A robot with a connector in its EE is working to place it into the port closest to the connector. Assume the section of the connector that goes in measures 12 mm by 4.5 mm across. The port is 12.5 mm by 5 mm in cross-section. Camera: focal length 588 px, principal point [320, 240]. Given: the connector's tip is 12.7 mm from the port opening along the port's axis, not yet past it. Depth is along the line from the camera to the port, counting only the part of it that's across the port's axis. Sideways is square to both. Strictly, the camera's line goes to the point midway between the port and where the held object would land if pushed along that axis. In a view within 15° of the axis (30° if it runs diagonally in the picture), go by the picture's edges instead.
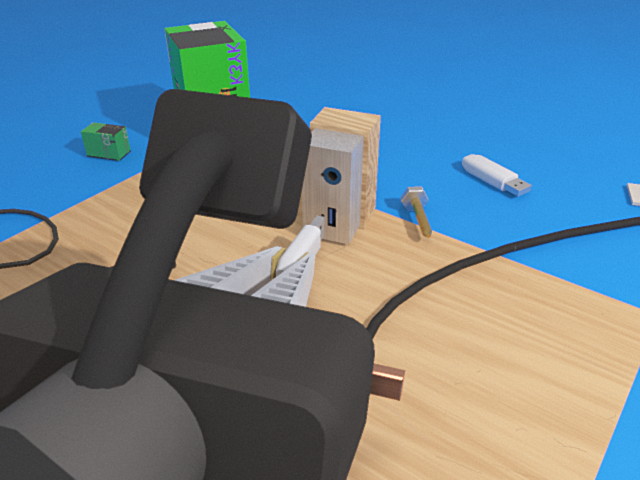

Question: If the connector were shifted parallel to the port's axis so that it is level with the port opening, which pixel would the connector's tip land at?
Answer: [328, 213]
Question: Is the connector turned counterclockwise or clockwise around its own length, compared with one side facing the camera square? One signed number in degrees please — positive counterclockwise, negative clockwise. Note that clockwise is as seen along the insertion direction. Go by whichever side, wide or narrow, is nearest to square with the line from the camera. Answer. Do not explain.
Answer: +29
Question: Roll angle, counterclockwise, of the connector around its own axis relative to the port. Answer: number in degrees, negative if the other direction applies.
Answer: 0
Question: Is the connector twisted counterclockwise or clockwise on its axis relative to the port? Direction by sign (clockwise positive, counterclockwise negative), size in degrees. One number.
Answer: 0
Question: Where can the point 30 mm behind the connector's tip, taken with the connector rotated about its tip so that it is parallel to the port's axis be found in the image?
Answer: [298, 257]
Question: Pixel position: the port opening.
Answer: [331, 217]
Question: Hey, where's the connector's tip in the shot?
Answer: [320, 225]
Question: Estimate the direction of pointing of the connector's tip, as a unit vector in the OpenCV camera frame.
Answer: [0.35, -0.52, 0.78]
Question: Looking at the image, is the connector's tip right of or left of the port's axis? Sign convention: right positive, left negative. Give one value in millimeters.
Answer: -2.7
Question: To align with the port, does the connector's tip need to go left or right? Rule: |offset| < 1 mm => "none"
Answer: Right
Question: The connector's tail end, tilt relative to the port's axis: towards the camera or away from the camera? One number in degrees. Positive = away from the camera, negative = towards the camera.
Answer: -2
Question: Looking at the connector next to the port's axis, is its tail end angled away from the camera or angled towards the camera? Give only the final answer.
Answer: Towards
